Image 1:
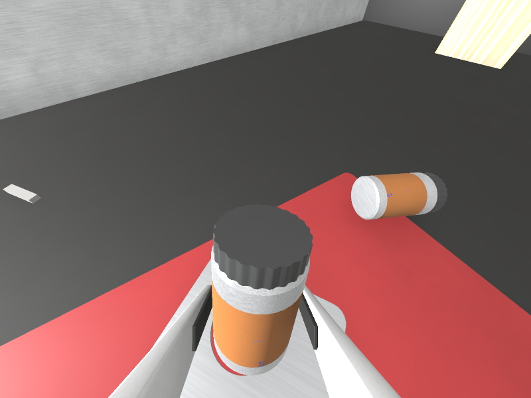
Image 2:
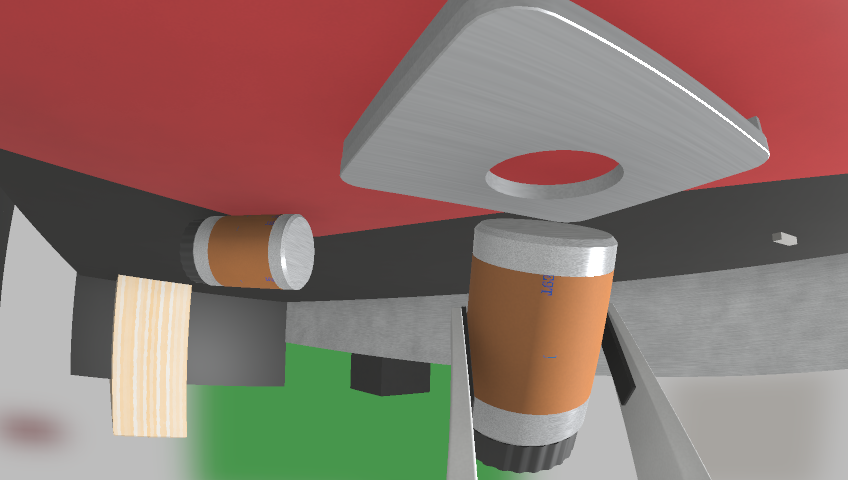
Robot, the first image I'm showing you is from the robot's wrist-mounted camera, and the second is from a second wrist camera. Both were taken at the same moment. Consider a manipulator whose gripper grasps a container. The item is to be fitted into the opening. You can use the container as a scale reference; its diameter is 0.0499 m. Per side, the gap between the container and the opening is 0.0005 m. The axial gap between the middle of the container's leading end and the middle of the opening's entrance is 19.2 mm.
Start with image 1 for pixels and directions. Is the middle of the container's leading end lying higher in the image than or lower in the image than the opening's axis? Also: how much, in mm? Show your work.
Leading end at (251, 330), opening at (245, 330)
Gap along the axis ≈ 19.2 mm
Pushed straight in, it lands at (251, 334)
Its miss has a component of 3.9 px down in the image
Scale that way ≈ 1.61 px/mm
Offset = 3.9 / 1.61 = 2.4 mm
Answer: 2.4 mm lower

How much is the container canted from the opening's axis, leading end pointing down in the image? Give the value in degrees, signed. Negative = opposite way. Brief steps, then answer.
Leading end at (251, 330)
50 mm back along its center line: (257, 279)
If it were straight, that would be at (254, 315)
The difference has a component of 38.0 px up in the image
At about 2.07 px/mm, that's 38.0 / 2.07 = 18.4 mm
Its tail end leans asin(18.4 / 50) = 22° that way, so its leading end points down in the image
Answer: 22
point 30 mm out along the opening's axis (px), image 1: (245, 323)
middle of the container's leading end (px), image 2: (547, 227)
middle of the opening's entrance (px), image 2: (554, 178)
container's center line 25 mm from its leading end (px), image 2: (538, 297)
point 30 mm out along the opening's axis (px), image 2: (558, 260)
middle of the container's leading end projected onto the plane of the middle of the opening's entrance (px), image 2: (544, 175)
